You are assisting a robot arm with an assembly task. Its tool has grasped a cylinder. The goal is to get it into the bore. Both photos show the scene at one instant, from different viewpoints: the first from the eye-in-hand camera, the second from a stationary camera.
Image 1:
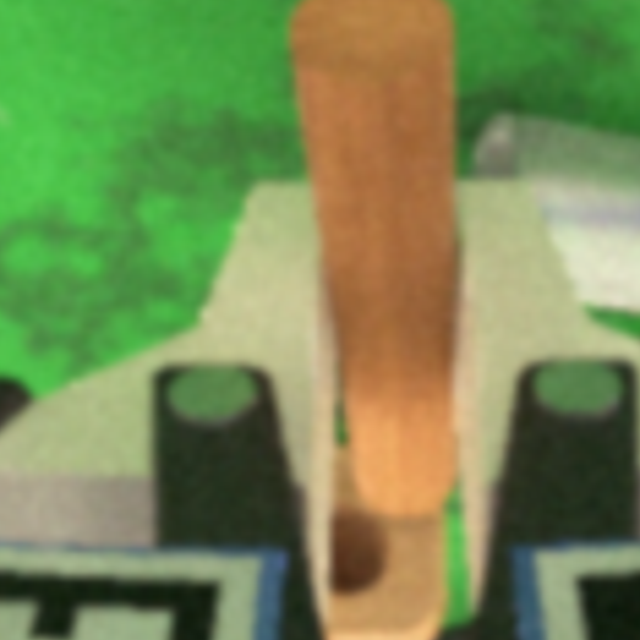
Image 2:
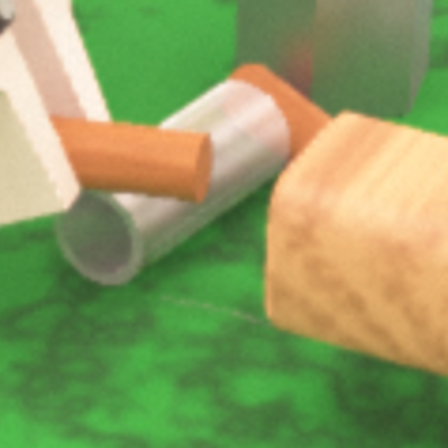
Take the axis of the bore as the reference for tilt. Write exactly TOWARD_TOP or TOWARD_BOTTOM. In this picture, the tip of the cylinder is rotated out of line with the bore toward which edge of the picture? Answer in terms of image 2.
TOWARD_TOP
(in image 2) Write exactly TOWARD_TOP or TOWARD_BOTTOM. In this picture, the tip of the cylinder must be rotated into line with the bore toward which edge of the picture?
TOWARD_BOTTOM
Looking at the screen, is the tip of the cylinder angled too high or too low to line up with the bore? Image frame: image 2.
Too high
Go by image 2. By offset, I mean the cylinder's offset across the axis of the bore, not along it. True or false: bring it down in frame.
True
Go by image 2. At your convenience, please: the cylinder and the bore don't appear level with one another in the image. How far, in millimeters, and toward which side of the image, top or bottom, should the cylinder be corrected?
Toward the bottom, 0.7 mm
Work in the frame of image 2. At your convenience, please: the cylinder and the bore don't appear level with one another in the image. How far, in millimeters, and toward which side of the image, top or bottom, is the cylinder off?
Toward the top, 0.7 mm
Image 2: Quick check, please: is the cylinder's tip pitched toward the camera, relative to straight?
No
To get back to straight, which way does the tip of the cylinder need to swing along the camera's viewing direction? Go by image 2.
Toward the camera
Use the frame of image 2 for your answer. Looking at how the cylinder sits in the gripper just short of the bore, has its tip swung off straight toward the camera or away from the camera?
Its tip has swung 7° away from the camera.
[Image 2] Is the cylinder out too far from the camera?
Yes
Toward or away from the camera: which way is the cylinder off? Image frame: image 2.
Away from the camera
